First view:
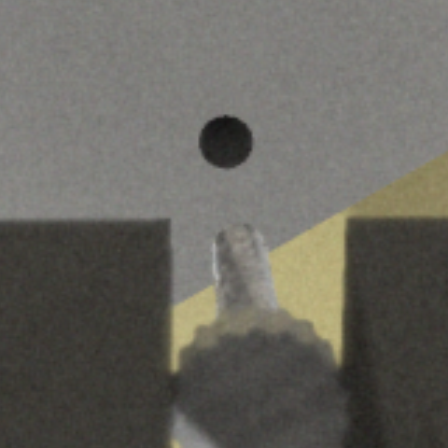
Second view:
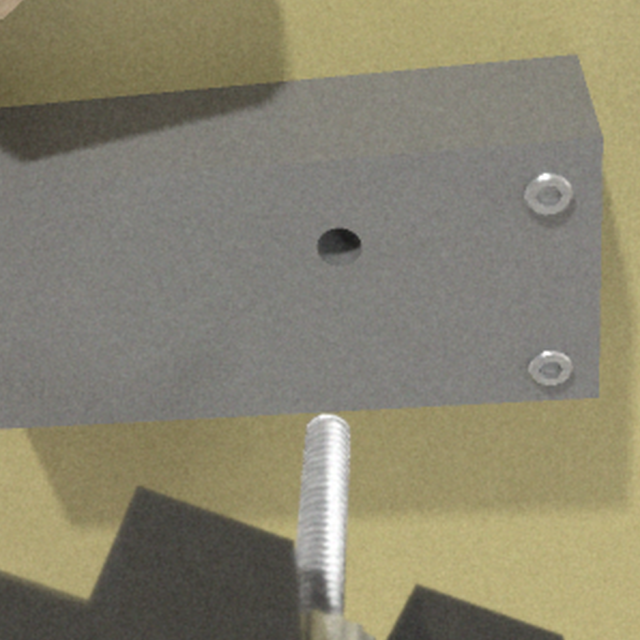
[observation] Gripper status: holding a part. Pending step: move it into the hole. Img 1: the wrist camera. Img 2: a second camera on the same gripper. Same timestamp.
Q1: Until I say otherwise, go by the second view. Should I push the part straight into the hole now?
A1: Yes. It's lined up and straight, so push it straight in.

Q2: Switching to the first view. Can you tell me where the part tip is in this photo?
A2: (239, 249)

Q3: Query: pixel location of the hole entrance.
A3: (225, 142)

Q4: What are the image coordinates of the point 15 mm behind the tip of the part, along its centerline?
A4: (248, 325)

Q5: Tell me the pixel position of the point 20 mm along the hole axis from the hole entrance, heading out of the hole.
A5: (234, 205)

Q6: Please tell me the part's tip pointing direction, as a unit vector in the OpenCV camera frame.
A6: [-0.01, -0.09, 1.00]

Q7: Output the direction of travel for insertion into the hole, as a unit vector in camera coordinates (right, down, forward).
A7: [-0.01, -0.09, 1.00]

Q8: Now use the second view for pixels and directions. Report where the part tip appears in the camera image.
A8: (328, 430)

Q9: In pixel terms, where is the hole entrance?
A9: (339, 247)

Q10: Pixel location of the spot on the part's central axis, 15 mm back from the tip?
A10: (320, 554)

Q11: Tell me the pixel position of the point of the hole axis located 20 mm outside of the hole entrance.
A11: (332, 358)

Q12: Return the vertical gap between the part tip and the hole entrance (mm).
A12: 31

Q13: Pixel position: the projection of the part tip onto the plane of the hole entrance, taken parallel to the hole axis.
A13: (340, 246)

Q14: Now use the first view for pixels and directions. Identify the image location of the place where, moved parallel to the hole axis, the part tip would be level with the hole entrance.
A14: (225, 143)
